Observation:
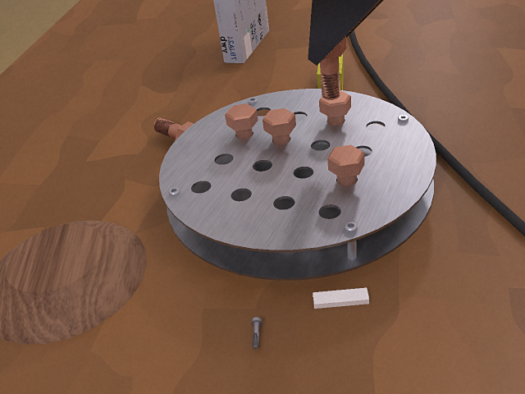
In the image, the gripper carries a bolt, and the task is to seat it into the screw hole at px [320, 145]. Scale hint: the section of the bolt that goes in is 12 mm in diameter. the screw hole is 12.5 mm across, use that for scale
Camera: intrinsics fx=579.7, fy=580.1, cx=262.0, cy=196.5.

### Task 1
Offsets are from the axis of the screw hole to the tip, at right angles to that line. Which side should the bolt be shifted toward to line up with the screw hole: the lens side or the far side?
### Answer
the lens side

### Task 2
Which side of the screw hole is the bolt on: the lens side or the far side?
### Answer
the far side
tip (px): [331, 95]
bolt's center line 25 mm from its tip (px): [329, 59]
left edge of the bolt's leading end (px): [322, 96]
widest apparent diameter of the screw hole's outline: 19 px
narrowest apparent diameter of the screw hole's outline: 11 px
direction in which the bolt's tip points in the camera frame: [0.12, 0.77, 0.62]
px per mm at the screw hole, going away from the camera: 0.9
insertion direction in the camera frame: [0.12, 0.78, 0.62]
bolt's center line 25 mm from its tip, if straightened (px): [329, 59]
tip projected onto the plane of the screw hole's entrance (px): [333, 133]
